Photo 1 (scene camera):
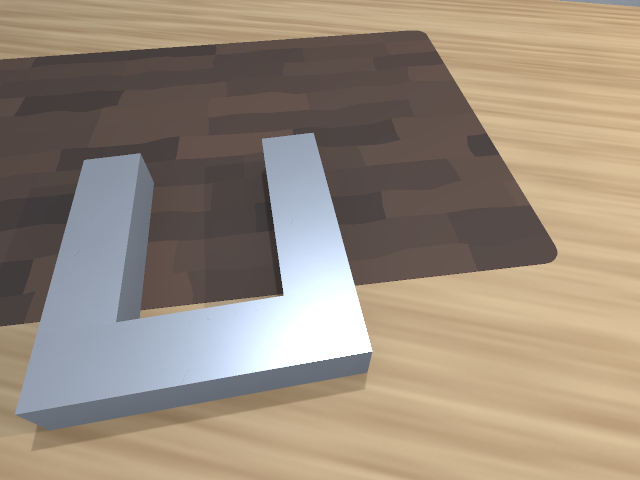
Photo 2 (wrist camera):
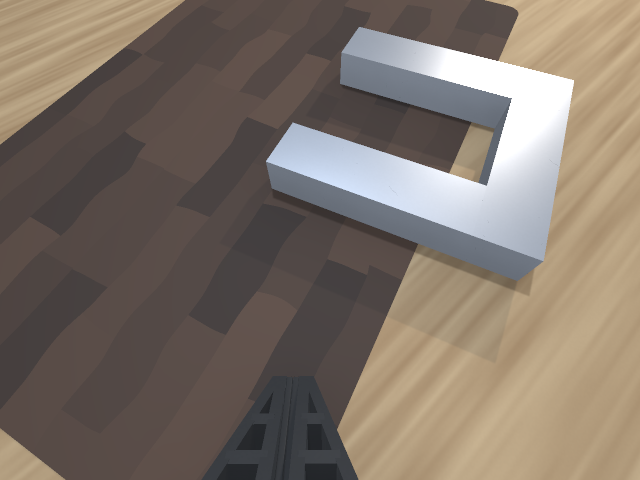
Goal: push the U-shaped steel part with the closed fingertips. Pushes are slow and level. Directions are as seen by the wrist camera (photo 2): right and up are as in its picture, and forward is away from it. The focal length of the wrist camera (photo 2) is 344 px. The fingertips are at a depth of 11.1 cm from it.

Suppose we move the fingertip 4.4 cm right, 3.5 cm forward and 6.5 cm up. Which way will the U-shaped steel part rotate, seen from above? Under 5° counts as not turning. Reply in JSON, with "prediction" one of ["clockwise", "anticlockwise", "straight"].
{"prediction": "straight"}

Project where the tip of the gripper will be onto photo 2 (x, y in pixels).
(404, 196)

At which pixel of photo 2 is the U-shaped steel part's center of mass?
(443, 139)
